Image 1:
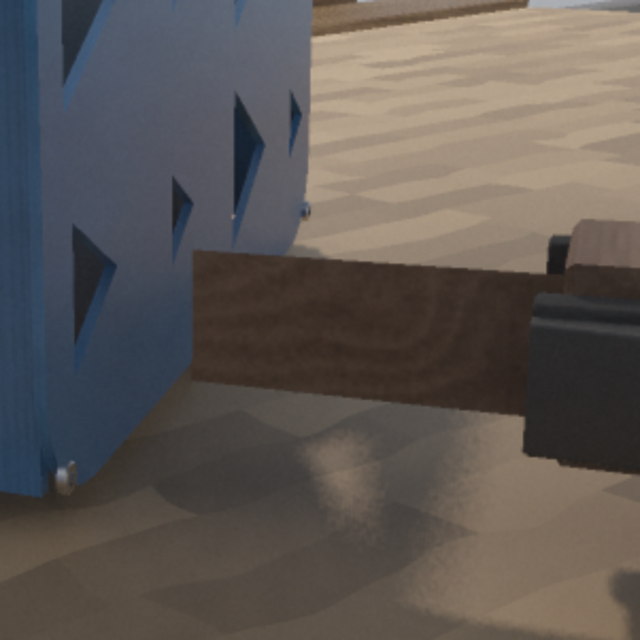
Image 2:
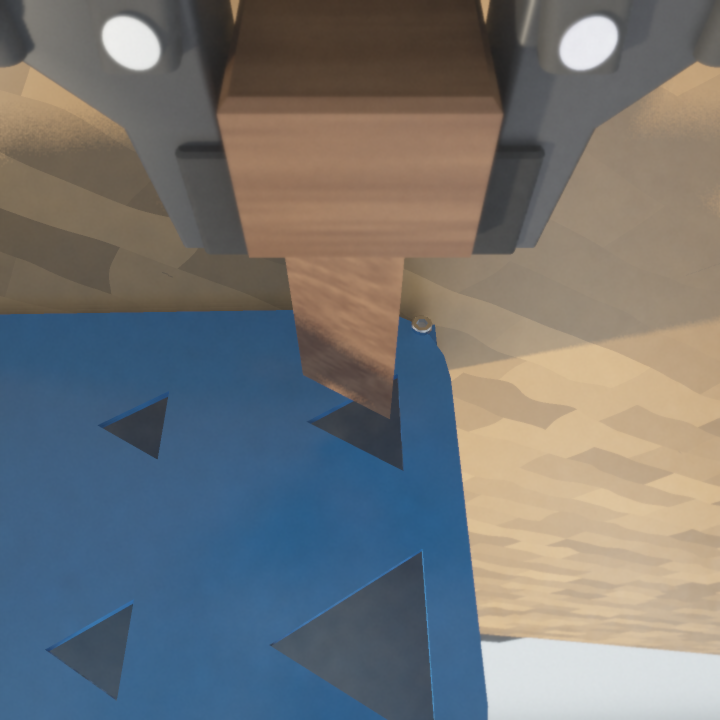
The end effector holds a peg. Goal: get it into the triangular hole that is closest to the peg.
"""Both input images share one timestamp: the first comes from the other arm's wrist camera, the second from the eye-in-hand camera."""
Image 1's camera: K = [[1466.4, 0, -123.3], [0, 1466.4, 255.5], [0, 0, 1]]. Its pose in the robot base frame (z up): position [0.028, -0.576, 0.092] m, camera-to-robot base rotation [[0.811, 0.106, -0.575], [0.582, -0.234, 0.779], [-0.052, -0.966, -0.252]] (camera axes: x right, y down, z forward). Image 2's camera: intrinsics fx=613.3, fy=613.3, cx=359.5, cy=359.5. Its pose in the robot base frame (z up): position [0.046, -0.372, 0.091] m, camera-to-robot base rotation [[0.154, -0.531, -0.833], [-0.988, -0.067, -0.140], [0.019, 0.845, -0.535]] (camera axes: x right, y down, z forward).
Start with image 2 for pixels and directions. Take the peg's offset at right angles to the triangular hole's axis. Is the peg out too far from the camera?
Yes
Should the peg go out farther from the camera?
No
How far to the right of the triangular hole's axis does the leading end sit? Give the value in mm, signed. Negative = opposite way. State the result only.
-2.0
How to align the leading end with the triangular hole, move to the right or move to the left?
Right
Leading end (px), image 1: (202, 305)
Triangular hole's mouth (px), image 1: (89, 289)
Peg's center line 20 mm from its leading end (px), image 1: (348, 318)
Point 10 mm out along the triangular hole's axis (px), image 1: (156, 294)
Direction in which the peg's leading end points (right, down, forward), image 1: [-0.89, -0.07, 0.45]
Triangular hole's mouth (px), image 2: (369, 420)
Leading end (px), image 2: (360, 375)
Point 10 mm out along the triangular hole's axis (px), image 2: (370, 398)
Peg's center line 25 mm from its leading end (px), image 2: (360, 293)
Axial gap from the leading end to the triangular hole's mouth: 16.2 mm
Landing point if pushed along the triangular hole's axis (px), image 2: (360, 413)
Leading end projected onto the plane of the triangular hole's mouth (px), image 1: (93, 296)
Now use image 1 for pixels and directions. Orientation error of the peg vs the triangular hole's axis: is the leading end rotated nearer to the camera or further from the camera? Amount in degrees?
0°
